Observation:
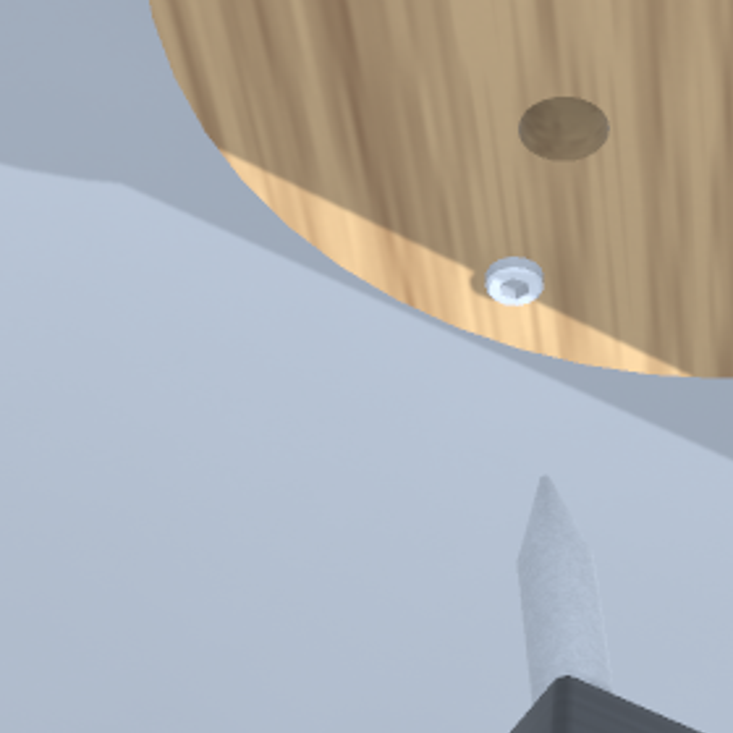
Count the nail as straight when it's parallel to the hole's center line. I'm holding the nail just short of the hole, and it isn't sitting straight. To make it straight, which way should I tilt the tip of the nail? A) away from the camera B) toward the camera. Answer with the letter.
B

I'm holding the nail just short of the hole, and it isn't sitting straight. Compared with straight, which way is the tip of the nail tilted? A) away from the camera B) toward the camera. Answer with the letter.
A

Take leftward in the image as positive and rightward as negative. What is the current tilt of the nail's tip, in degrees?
5°

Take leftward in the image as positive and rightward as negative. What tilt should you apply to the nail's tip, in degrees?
-5°

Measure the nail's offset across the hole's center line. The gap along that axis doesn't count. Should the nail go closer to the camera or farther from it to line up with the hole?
Closer

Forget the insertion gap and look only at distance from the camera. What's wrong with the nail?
Too far from the camera.

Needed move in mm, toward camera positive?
1 mm

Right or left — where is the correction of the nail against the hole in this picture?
Right

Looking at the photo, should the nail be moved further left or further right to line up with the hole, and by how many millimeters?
Further right, 2 mm

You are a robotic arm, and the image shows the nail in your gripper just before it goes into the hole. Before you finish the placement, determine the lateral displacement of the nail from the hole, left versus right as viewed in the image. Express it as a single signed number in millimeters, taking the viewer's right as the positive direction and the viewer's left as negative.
-2 mm
